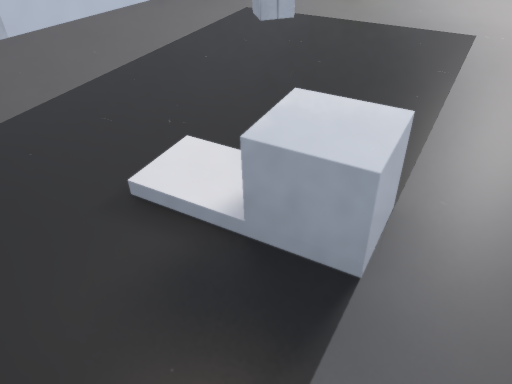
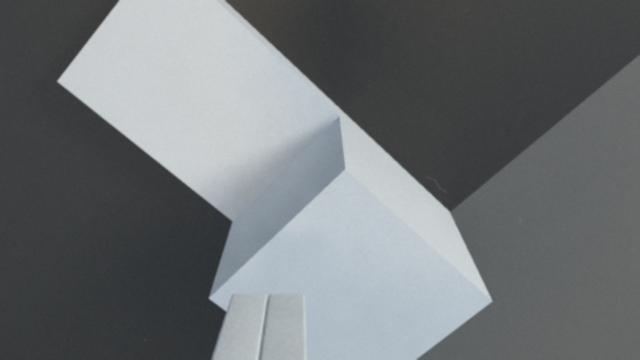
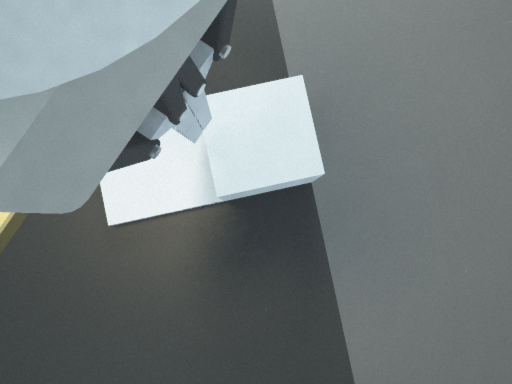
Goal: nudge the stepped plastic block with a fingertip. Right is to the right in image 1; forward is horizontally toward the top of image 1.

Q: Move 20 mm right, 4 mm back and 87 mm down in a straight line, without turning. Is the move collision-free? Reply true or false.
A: false
